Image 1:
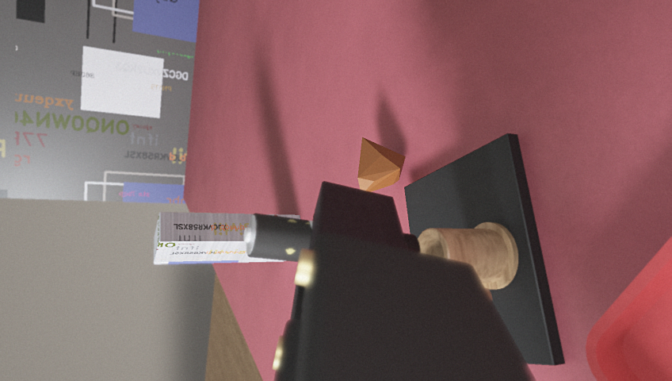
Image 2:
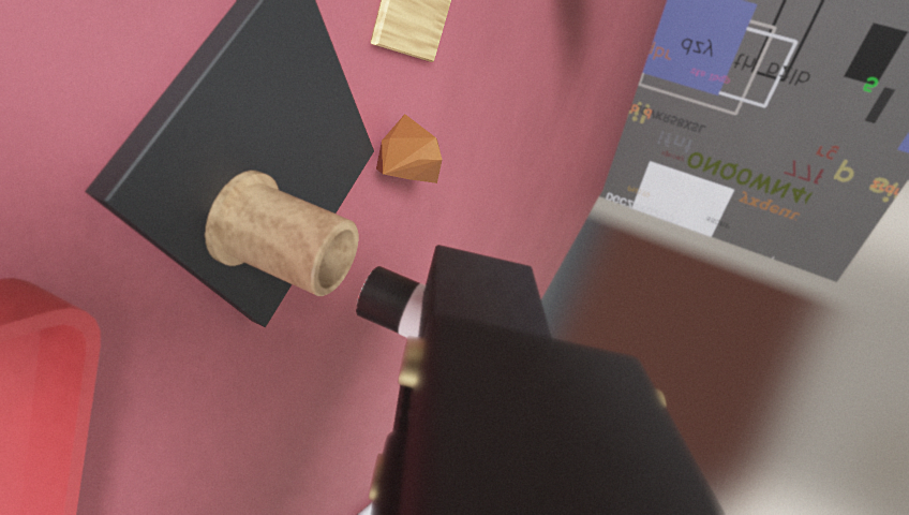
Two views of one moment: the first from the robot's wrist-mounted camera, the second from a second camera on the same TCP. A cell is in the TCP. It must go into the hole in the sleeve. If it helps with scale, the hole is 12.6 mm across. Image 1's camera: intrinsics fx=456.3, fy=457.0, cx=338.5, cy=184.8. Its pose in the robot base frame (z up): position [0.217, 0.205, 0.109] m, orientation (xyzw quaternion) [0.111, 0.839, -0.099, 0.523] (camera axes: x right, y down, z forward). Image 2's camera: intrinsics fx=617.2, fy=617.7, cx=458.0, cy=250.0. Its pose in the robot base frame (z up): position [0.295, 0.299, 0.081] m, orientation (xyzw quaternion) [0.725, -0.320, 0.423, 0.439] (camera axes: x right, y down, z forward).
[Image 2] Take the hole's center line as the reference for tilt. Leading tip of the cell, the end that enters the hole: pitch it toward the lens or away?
Away
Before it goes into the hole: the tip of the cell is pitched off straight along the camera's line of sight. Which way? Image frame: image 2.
Toward the lens
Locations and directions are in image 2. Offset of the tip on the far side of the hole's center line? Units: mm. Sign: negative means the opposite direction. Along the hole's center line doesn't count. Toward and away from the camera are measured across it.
0
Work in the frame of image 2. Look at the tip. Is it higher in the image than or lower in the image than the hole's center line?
lower
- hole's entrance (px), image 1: (430, 256)
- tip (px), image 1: (410, 253)
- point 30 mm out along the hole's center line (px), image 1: (335, 258)
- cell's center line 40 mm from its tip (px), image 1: (267, 236)
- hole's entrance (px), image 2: (337, 259)
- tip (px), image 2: (367, 290)
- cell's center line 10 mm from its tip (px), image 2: (414, 310)
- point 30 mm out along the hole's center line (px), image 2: (473, 319)
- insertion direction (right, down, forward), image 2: [-0.89, -0.37, 0.26]
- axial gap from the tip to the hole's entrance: 9 mm
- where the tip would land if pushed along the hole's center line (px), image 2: (330, 273)
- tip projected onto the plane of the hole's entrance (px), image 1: (436, 253)
